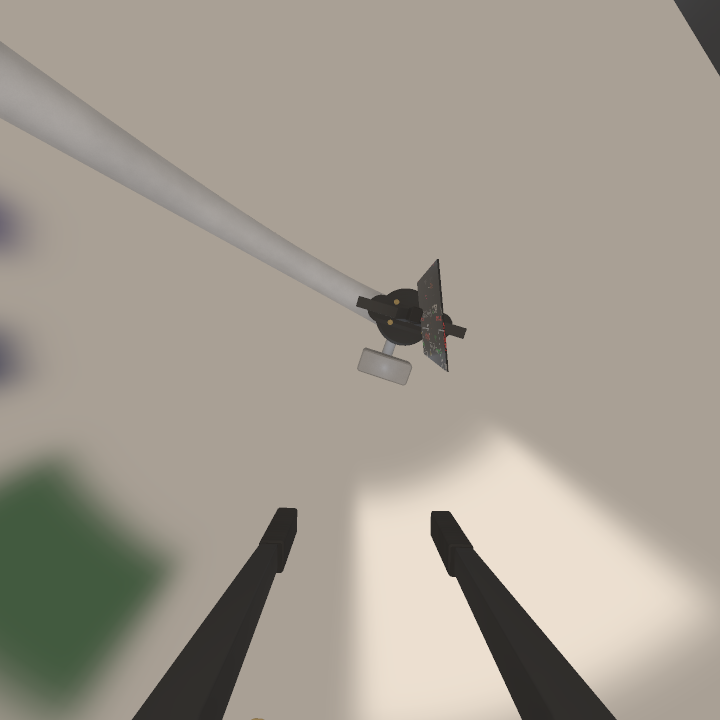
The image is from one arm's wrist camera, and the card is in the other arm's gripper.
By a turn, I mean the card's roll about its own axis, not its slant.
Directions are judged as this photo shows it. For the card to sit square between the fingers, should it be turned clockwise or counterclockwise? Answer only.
Clockwise

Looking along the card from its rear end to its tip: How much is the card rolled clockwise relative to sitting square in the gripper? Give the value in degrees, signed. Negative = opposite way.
24
